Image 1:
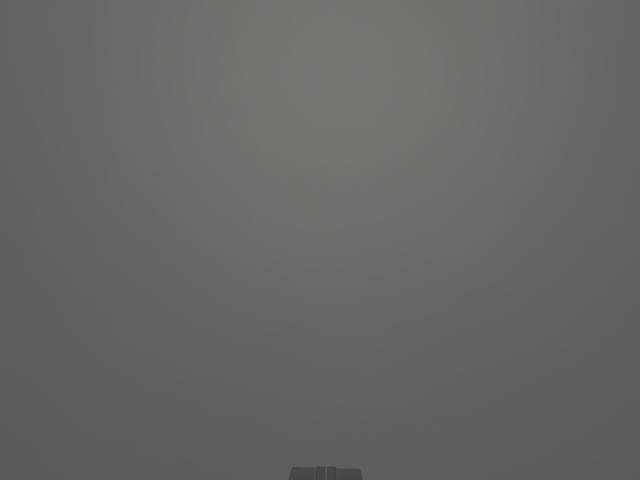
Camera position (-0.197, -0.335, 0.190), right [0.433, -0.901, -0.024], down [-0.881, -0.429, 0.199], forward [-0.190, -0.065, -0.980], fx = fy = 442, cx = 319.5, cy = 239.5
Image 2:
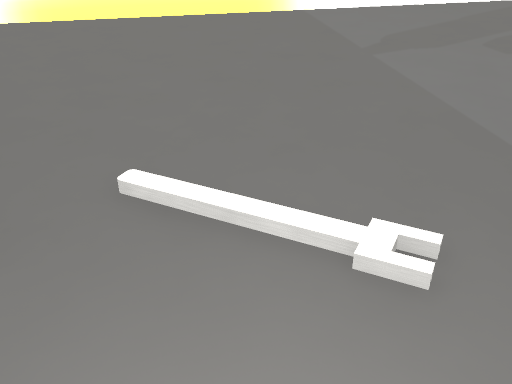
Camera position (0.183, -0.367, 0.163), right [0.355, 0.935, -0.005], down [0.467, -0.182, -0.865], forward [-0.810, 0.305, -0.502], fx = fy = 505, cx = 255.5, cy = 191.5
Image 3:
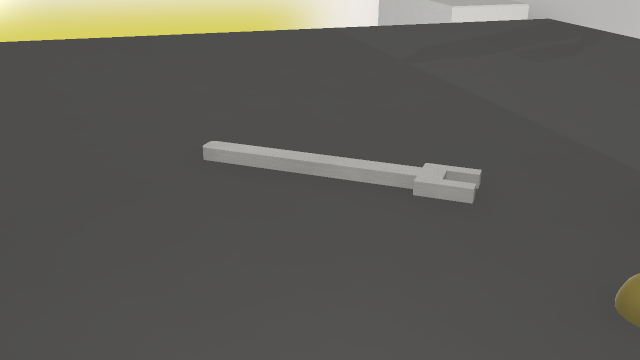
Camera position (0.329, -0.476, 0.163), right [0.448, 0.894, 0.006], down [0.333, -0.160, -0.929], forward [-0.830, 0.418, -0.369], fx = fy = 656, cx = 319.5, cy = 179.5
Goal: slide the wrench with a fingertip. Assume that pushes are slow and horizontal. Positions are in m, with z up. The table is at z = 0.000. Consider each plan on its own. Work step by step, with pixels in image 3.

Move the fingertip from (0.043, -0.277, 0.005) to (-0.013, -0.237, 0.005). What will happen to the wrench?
Center of mass: (345, 168)
Path: (405, 214) to (409, 172)
Looking along the push, its line passes 0.044 m right of the center of mass.
Pushing on the right turns it counterclockwise.
Answer: It slides, and turns counterclockwise by about 10° (seen from above).

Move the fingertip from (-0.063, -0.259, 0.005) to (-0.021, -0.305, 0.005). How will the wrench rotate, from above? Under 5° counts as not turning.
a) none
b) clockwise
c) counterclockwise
Center of mass: (345, 168)
Path: (344, 155) to (313, 184)
Looking along the push, its line passes 0.009 m right of the center of mass.
Pushing on the right turns it counterclockwise.
Answer: c

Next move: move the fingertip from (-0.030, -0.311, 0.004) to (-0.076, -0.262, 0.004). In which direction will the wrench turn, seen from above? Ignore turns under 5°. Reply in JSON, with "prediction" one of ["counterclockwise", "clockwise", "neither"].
Center of mass: (345, 168)
Path: (299, 183) to (333, 151)
Looking along the push, its line passes 0.020 m left of the center of mass.
Pushing on the left turns it clockwise.
Answer: {"prediction": "clockwise"}
